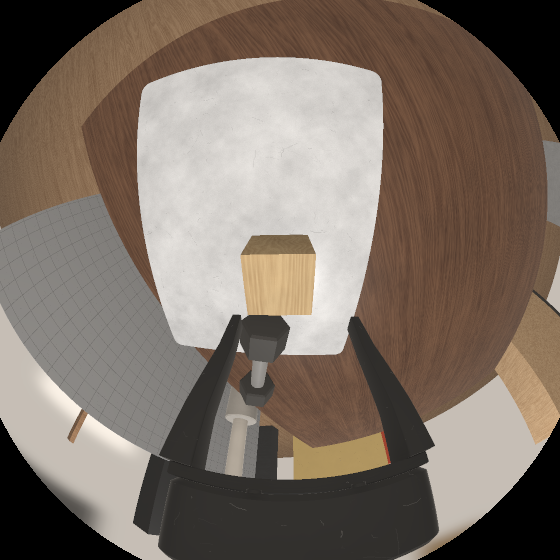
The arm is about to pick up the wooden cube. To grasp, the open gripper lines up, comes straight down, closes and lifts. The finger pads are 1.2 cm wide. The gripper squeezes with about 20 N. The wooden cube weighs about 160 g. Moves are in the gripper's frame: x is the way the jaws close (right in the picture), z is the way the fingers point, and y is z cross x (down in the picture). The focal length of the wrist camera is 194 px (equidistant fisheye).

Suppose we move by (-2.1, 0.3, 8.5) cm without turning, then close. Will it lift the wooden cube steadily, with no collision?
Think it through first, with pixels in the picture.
Open fingertips: (238, 270) and (307, 272)
Their height above the table: 3.5 cm
Way in: a finger hits the wooden cube at (314, 280).
Answer: No

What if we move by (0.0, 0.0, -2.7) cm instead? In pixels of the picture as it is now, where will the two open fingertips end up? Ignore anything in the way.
(233, 352) and (360, 352)

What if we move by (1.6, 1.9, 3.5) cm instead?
(269, 312) and (350, 313)

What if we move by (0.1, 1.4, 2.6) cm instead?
(251, 314) and (338, 315)

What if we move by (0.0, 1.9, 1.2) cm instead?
(247, 329) and (339, 331)
